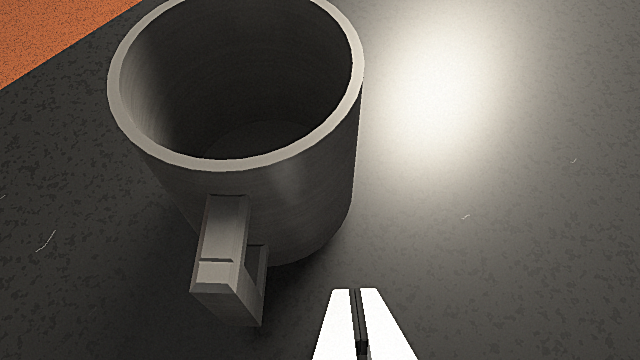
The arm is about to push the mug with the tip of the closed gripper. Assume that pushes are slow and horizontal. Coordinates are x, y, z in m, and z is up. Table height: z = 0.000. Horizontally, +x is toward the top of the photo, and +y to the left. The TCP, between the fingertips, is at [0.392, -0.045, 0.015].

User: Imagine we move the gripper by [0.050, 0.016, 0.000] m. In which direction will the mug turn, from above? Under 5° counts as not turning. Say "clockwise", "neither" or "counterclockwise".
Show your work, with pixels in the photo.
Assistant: The push goes from [354, 294] to [311, 176].
In the photo, it goes mostly up.
The center of mass is at [257, 159]. Projected to the push's height, it's at [263, 182].
The push's line passes right of the center of mass.
Pushing up, right of the center of mass, turns it counterclockwise.
Answer: counterclockwise

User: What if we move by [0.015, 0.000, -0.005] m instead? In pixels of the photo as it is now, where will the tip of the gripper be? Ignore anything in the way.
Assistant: [352, 260]
